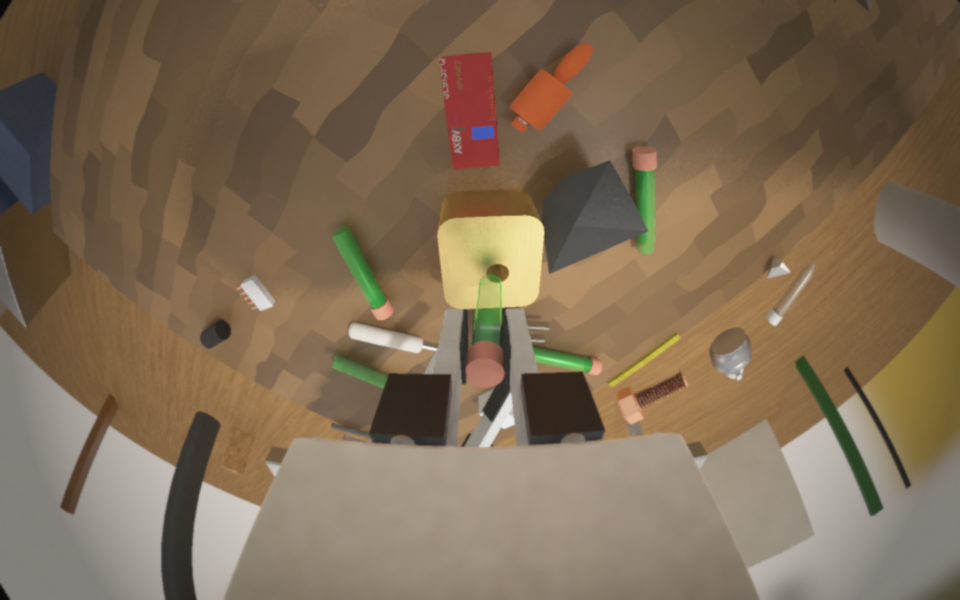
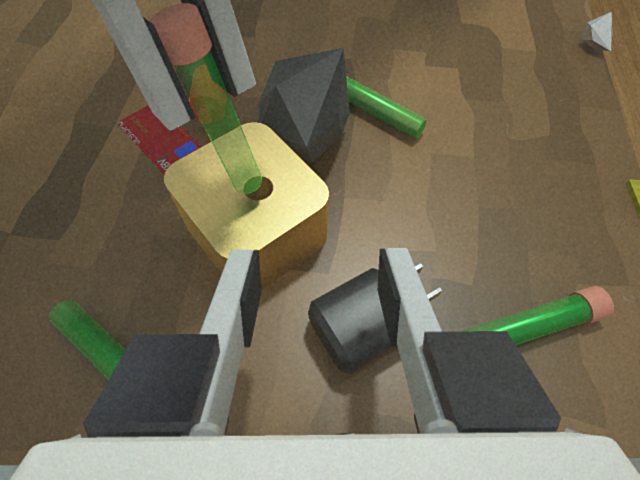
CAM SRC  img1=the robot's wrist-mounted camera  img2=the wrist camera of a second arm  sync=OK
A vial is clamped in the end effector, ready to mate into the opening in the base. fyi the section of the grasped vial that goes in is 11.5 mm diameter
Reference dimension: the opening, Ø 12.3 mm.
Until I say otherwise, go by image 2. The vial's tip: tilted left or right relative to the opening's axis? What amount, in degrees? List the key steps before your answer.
Tip at [248, 183]
50 mm back along its center line: [198, 72]
If it were straight, that would be at [225, 79]
The difference has a component of 25.1 px left
At about 3.43 px/mm, that's 25.1 / 3.43 = 7.3 mm
Its tail end leans asin(7.3 / 50) = 8° that way, so its tip points right
Answer: Right, 8°
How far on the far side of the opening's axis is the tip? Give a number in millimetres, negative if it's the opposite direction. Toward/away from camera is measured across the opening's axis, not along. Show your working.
Image 2: tip at [248, 183], opening at [258, 188]
Image 1: tip at [490, 283], opening at [497, 273]
Let g be the gap along the axis, d the offset away from image 2's camera, and s the offset to the right in image 2
s ≈ -3.4 mm
In image 2 it looks 2.5 mm out along the axis: 0.6 g + 0.8 d + 0.01 s = 2.5
In image 1 it looks 4.6 mm out along the axis: 0.59 g - 0.7 d + 0.41 s = 4.6
Solving: g = 7.4 mm, d = -2.4 mm
Answer: -2.4
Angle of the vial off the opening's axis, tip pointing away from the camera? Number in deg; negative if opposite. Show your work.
Tip at [248, 183]
50 mm back along its center line: [198, 72]
If it were straight, that would be at [225, 79]
The difference has a component of 13.9 px away from the camera
At about 2.3 px/mm, that's 13.9 / 2.3 = 6.0 mm
Its tail end leans asin(6.0 / 50) = 7° that way, so its tip points toward the camera
Answer: -7
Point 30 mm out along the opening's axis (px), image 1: [502, 312]
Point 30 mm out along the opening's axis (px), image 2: [248, 137]
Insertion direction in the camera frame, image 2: [0.00, 0.49, 0.87]
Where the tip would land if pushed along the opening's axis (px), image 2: [251, 194]
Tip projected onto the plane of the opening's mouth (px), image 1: [489, 275]
